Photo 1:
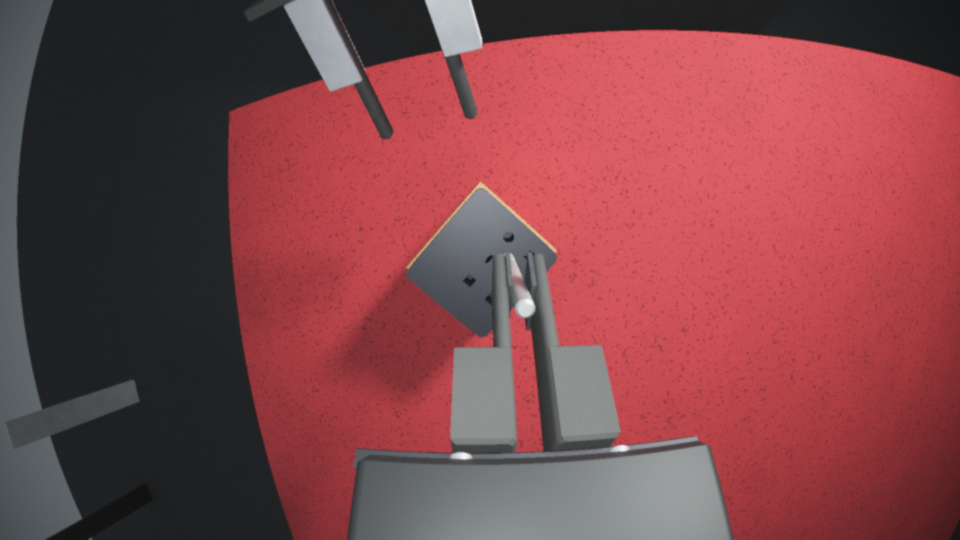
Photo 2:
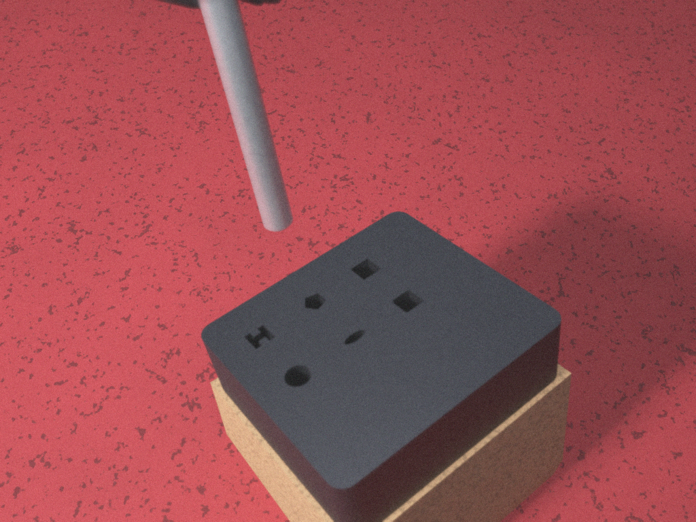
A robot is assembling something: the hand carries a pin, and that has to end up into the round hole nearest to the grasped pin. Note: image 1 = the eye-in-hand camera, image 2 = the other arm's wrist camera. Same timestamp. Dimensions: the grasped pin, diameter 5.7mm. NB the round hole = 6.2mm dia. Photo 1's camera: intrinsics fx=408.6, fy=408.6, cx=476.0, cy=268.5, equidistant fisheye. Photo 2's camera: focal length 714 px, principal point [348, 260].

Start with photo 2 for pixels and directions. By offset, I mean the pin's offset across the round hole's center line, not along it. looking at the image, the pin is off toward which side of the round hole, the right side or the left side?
the right side

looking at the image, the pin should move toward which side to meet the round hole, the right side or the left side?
the left side

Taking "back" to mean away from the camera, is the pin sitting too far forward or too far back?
too far back
